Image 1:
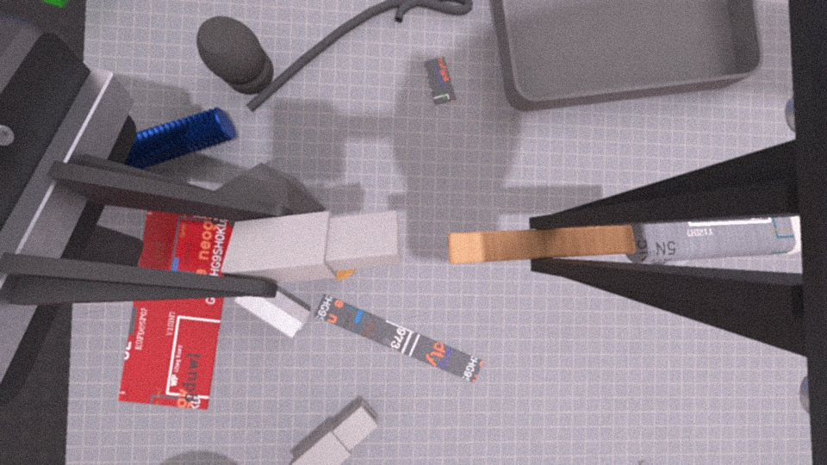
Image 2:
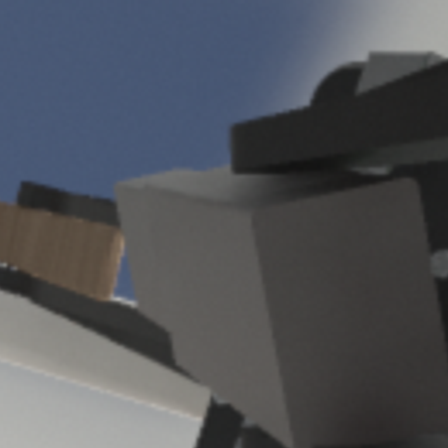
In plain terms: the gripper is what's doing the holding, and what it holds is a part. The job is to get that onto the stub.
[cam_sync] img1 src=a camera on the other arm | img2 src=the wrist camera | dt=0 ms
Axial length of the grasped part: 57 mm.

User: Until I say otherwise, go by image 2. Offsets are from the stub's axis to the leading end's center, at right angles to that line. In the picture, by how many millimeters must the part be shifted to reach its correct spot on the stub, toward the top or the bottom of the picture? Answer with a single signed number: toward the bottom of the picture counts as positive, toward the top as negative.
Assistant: +4.7 mm
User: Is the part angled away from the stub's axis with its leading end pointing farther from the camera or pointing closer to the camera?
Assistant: farther
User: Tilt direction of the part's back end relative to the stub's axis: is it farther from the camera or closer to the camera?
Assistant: closer
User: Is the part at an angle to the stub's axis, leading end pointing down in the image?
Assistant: no
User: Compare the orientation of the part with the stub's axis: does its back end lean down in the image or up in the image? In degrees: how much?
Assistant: down, 3 deg
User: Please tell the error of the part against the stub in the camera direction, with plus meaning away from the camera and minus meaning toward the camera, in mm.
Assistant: -2.8 mm
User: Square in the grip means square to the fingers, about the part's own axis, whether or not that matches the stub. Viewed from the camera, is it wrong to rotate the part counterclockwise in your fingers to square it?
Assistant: Yes
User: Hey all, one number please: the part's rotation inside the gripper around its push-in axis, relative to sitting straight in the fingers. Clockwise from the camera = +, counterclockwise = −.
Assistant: -11°
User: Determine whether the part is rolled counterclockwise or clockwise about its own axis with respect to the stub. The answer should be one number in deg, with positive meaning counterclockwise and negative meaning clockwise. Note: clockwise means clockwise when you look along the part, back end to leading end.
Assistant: +24
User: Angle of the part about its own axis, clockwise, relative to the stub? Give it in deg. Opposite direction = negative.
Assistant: -24
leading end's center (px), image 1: [398, 237]
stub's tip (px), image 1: [448, 248]
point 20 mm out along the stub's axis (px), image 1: [389, 251]
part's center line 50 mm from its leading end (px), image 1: [258, 252]
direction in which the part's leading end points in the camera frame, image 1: [0.99, -0.11, -0.06]
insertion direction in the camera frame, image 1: [0.99, -0.04, 0.14]
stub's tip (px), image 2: [112, 265]
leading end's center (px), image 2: [160, 240]
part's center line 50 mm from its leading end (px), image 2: [320, 305]
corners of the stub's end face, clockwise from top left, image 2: [115, 232], [123, 234], [109, 297], [101, 296]
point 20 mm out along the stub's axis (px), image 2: [183, 286]
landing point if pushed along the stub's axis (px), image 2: [104, 227]
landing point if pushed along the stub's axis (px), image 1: [446, 235]
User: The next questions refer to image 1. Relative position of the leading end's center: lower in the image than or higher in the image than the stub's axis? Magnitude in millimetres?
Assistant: higher, 4.7 mm
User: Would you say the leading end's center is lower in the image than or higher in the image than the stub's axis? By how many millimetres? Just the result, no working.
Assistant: higher, 4.7 mm
